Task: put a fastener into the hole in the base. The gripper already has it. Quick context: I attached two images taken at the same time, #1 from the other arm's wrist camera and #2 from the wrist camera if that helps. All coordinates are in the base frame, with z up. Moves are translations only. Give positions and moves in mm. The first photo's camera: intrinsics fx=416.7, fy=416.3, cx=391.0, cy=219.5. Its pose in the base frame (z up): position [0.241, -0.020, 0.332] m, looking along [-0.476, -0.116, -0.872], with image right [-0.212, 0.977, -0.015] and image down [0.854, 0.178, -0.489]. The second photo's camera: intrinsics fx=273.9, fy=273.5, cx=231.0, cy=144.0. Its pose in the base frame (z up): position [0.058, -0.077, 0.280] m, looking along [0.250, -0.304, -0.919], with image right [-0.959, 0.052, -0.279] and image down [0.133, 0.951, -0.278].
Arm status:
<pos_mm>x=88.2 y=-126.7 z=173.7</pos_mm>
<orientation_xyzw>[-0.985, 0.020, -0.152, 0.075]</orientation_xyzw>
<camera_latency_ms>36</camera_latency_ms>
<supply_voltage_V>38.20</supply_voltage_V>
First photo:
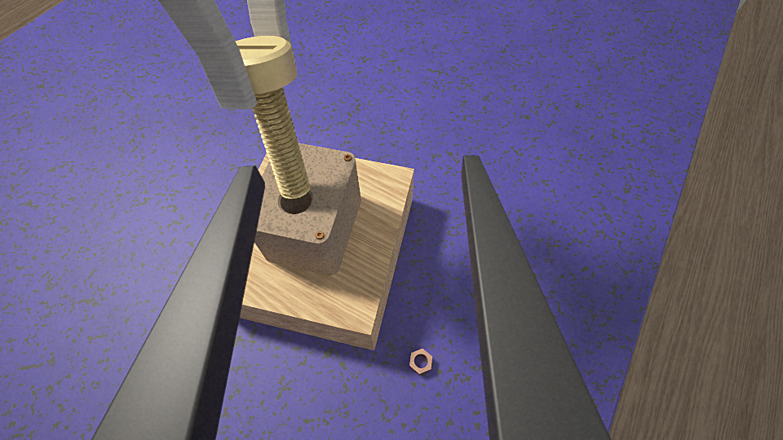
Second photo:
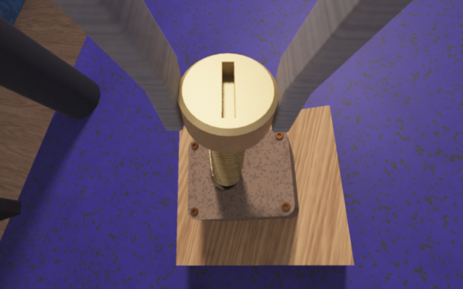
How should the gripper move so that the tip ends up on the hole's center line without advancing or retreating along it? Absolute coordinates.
x=92.0 y=-126.7 z=173.7
